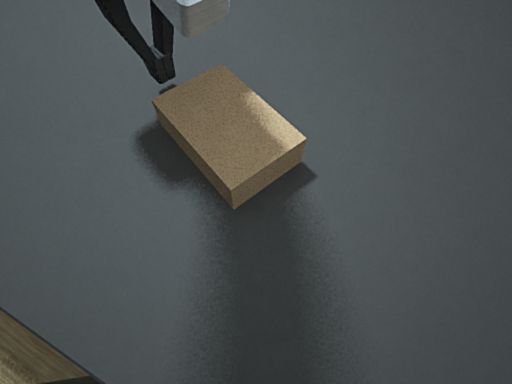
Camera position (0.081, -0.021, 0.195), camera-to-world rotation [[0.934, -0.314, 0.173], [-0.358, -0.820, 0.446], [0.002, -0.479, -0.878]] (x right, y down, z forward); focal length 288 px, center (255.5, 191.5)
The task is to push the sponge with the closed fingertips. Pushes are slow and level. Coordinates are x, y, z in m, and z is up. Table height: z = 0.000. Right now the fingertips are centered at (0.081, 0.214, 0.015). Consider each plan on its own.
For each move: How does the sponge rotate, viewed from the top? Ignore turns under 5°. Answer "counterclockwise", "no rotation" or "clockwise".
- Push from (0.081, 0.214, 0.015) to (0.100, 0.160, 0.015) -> no rotation
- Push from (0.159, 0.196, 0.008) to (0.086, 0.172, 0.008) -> counterclockwise
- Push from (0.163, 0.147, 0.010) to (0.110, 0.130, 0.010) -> no rotation
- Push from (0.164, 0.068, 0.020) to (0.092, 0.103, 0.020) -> clockwise
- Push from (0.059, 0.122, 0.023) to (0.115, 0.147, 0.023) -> clockwise
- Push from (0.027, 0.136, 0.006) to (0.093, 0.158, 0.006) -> clockwise
